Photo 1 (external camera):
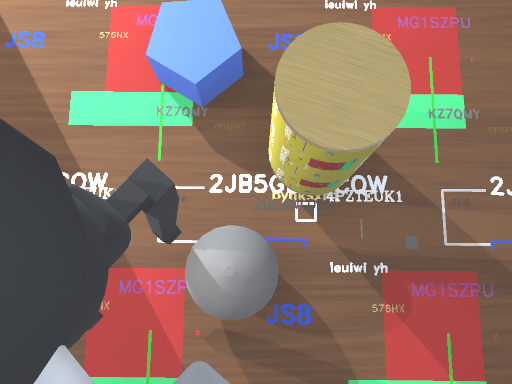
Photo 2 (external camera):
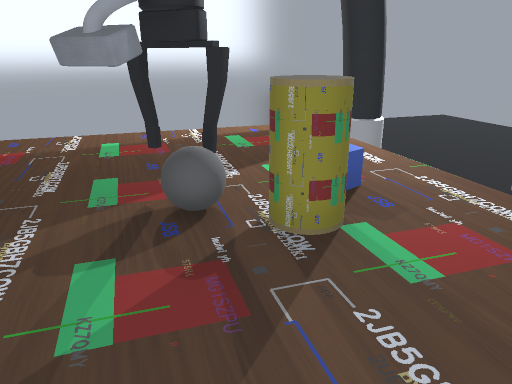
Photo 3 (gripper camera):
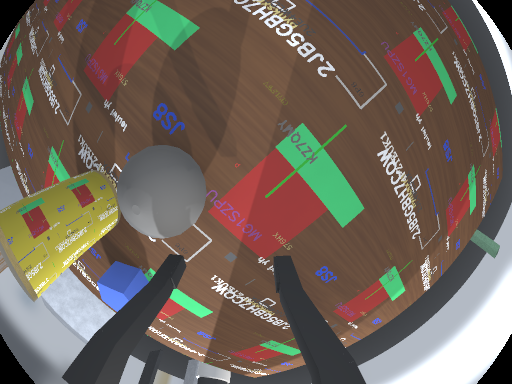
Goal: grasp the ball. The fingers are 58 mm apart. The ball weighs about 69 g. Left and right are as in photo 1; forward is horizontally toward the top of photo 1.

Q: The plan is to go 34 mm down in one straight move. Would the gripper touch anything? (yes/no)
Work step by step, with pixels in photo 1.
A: Path of the gripper's tip: (131, 274) to (145, 274)
Height above the table: 44 mm to 10 mm
Nothing is in the way.
Answer: no
